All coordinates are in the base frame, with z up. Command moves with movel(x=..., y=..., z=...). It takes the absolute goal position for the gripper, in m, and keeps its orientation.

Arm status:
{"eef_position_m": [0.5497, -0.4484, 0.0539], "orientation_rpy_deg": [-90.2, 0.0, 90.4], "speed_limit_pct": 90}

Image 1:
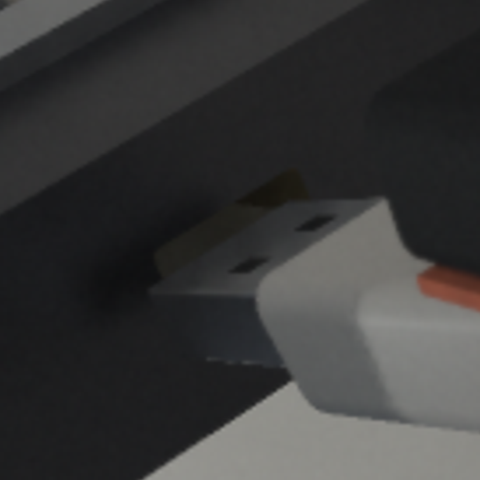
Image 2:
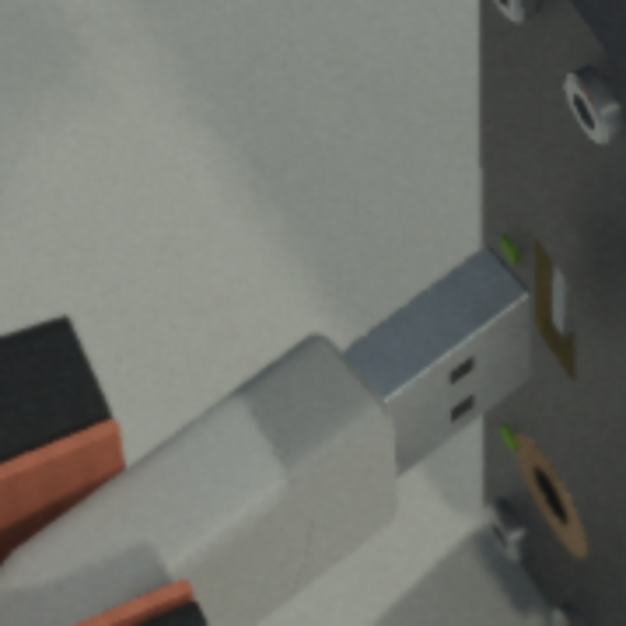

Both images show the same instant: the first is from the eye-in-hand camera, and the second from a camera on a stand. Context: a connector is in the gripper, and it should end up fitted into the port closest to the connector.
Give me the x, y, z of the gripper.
[0.5497, -0.4484, 0.0539]
